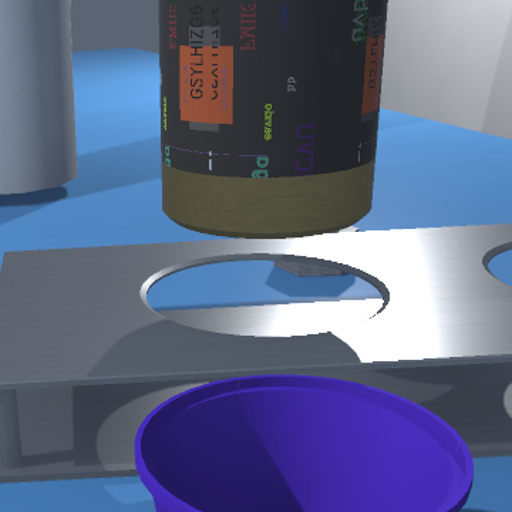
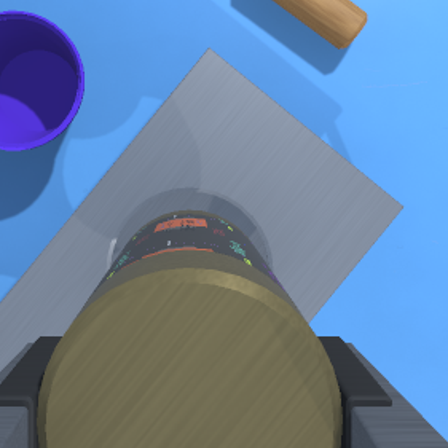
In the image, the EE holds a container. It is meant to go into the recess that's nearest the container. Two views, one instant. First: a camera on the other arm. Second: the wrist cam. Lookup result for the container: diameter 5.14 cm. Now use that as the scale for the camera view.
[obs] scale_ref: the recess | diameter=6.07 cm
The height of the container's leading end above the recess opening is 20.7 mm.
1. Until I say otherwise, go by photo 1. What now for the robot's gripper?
It's lined up and straight, so slide it straight in.
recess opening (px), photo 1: [261, 289]
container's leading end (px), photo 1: [264, 212]
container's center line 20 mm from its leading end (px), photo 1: [266, 132]
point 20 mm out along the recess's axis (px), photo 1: [264, 215]
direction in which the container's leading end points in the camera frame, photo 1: [0.05, 0.92, 0.39]
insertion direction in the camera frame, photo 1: [0.05, 0.92, 0.39]
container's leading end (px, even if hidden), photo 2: [189, 284]
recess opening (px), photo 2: [189, 270]
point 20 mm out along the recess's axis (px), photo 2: [189, 283]
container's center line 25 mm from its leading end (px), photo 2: [189, 304]
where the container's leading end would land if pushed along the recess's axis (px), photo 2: [189, 270]
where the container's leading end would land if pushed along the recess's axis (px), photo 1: [261, 289]
